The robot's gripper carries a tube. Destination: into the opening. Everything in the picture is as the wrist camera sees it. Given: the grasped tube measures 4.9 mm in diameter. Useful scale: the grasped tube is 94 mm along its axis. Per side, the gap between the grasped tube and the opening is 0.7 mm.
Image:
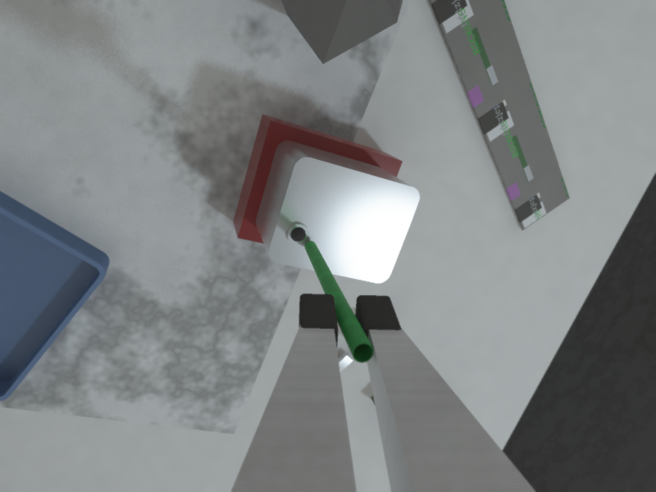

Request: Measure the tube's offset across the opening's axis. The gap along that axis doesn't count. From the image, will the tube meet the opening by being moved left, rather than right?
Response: Yes
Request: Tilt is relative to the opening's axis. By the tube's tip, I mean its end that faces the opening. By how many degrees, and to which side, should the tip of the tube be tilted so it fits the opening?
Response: 6.4° to the left
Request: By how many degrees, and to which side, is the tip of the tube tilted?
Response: 6.4° to the right
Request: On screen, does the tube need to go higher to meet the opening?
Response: Yes
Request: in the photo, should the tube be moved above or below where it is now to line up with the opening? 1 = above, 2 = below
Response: 1
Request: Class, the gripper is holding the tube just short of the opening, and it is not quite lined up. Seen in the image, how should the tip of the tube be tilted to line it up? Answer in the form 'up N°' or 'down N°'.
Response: up 7.6°
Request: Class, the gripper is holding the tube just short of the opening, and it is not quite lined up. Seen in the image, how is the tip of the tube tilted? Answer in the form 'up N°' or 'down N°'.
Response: down 7.6°
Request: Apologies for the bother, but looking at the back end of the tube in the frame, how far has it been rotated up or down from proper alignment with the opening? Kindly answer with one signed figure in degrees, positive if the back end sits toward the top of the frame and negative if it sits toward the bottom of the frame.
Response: +7.6°
